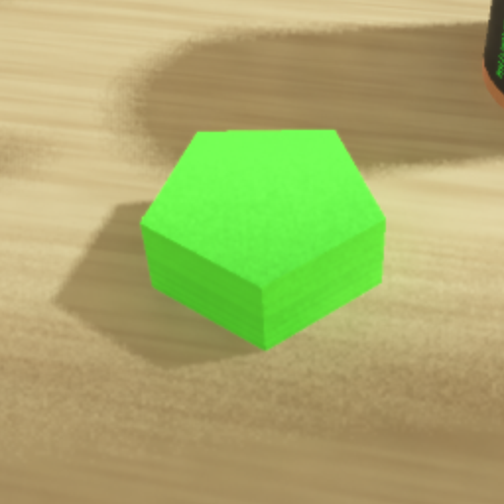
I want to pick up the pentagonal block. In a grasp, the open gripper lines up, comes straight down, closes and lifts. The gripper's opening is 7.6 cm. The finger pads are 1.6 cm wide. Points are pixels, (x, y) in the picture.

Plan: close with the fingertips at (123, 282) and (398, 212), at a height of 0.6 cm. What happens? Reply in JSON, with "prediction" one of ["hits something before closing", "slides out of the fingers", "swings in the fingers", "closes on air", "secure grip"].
{"prediction": "secure grip"}
